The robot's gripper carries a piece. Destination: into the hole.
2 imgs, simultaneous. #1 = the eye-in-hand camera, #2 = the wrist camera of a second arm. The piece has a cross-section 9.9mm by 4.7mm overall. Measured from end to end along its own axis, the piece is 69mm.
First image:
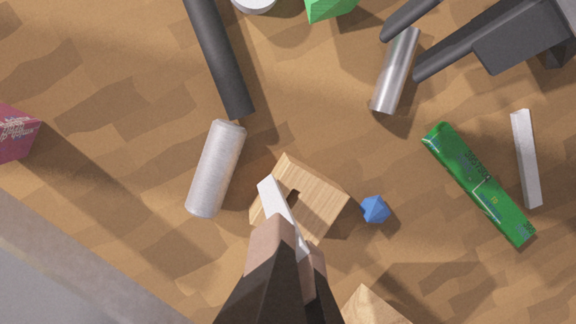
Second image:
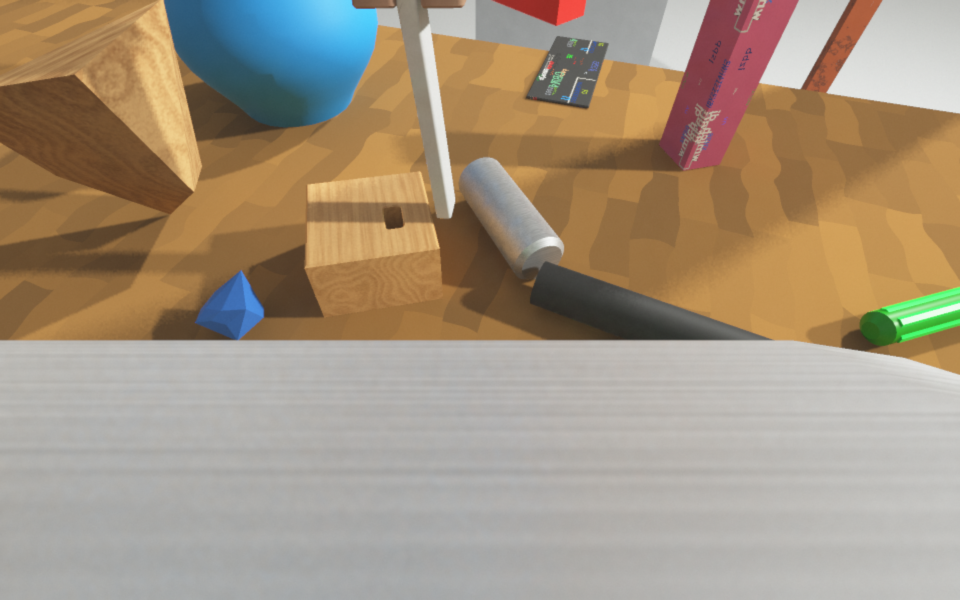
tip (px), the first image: (266, 182)
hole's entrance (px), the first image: (292, 199)
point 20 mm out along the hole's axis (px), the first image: (298, 213)
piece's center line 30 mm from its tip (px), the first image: (275, 206)
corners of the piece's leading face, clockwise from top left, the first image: (256, 185), (271, 173), (276, 179), (261, 191)
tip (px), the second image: (446, 208)
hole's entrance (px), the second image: (393, 216)
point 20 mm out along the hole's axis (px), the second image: (384, 163)
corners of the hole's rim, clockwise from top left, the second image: (382, 207), (400, 204), (404, 226), (385, 229)
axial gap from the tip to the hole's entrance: 0.17 cm
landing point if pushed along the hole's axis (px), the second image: (446, 212)
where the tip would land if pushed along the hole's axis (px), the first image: (266, 181)

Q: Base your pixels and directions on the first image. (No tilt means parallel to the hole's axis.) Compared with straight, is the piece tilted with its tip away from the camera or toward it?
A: It's tilted with its tip toward the camera.

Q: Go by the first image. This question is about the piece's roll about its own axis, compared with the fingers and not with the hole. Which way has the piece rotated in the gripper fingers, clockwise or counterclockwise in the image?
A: Clockwise

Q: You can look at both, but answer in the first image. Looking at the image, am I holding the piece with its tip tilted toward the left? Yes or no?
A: Yes

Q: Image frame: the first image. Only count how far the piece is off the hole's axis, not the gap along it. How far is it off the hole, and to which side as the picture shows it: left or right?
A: 10.0 mm to the left

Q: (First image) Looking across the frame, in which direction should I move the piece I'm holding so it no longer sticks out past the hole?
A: To the right.

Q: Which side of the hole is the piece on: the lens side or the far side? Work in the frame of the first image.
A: the lens side

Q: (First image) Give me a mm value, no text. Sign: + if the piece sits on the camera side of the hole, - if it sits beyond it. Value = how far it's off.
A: 14.2

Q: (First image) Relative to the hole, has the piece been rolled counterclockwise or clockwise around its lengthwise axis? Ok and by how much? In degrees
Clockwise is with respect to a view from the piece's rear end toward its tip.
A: clockwise, 20°

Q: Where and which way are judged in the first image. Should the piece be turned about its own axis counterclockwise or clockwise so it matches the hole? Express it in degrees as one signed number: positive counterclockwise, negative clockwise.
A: 20

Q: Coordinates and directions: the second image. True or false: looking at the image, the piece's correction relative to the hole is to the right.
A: False

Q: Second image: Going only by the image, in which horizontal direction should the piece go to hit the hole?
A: Leftward
